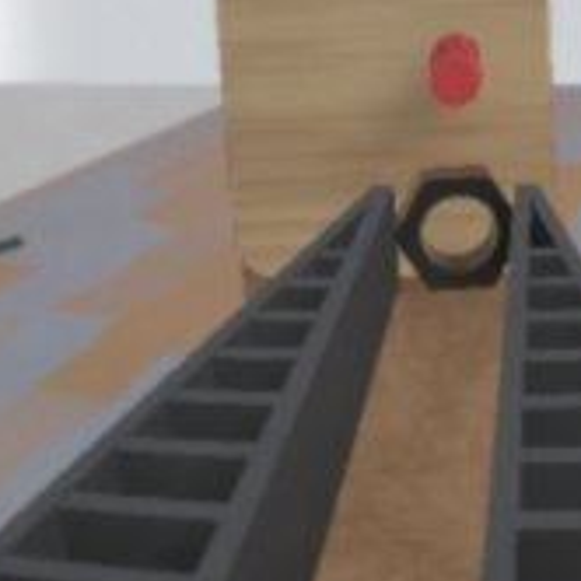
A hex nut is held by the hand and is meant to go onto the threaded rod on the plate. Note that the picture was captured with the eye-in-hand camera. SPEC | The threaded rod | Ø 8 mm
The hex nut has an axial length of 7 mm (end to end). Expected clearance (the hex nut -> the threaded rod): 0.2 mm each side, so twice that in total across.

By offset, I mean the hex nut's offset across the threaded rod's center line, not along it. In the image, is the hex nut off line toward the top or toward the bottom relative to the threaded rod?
Toward the bottom
